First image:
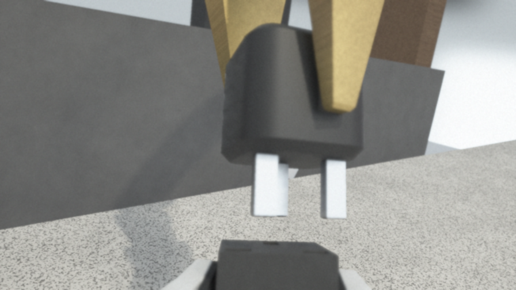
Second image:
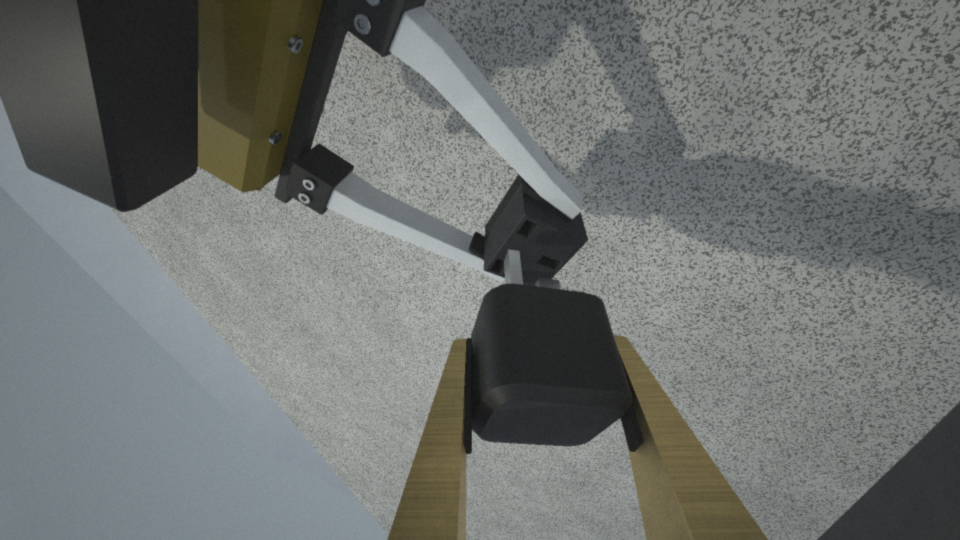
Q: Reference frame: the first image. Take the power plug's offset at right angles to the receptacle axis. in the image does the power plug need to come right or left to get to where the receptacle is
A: left
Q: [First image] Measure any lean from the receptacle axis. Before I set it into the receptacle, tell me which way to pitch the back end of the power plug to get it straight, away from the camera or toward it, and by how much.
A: Toward the camera by 2.3°
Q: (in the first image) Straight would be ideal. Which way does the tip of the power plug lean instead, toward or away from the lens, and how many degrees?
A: Toward the lens, 2.3°
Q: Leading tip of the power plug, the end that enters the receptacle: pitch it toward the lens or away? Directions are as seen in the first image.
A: Away
